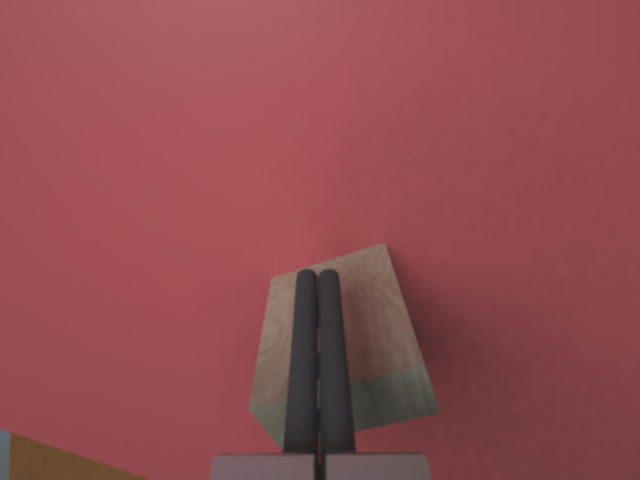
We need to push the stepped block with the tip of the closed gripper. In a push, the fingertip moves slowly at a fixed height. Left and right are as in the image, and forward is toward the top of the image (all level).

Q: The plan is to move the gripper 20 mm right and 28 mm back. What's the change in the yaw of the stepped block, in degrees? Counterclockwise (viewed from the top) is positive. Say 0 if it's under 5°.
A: -21

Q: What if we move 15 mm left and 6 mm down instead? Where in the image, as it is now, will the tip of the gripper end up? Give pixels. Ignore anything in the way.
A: (274, 277)

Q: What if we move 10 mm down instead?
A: (317, 270)
